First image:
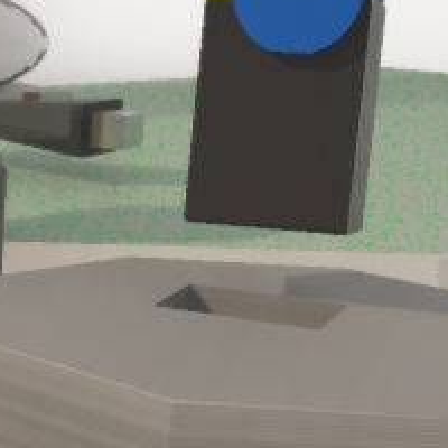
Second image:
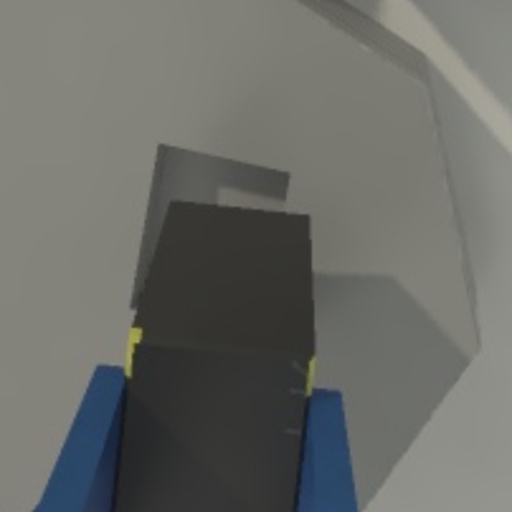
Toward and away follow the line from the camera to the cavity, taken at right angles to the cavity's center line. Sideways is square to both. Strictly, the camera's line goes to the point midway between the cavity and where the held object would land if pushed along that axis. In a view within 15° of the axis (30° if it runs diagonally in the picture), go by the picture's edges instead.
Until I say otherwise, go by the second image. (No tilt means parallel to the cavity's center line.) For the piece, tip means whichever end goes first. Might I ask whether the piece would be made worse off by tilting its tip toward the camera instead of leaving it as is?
No
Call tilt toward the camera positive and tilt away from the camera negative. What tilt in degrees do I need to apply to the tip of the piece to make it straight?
+3°
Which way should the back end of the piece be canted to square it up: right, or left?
It should be canted left.
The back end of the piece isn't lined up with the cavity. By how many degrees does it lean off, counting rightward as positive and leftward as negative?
+7°
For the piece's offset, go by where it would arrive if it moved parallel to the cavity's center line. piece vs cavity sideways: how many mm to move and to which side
5 mm, left
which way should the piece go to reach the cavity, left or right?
left
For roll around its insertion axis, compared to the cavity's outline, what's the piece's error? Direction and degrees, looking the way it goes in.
Counterclockwise 4°
